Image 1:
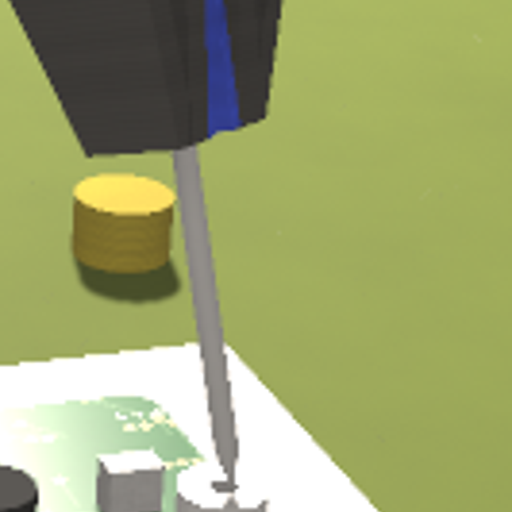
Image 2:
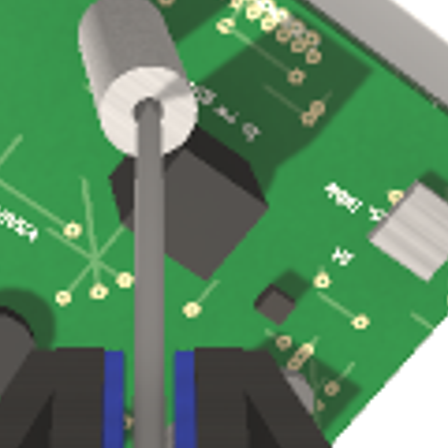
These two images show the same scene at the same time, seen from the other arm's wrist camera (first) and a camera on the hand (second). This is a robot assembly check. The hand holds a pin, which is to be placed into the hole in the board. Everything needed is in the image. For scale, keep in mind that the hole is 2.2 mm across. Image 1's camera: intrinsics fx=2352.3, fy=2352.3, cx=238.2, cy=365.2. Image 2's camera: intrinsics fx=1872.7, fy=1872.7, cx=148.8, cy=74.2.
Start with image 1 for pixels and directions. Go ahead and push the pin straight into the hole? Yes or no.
No. Tilt the pin's back end 13 degrees right and 14 degrees closer to the camera, pivoting on its leading end. Shift the pin 1 mm left. Then push it straight in.
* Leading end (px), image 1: (231, 486)
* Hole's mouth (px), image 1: (223, 485)
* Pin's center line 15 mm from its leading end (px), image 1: (203, 287)
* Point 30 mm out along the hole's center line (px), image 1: (261, 104)
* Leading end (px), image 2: (149, 104)
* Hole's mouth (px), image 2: (148, 112)
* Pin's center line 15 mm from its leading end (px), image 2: (149, 255)
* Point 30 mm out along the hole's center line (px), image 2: (218, 315)
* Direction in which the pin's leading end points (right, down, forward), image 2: [0.00, -0.63, 0.78]
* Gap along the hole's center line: 0 mm
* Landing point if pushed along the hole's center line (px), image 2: (148, 103)
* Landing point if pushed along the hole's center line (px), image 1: (231, 488)
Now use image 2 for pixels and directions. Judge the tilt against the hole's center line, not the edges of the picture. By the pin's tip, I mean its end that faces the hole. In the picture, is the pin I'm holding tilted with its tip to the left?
No
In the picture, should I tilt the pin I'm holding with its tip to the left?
Yes
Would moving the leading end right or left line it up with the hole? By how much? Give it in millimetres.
0 mm
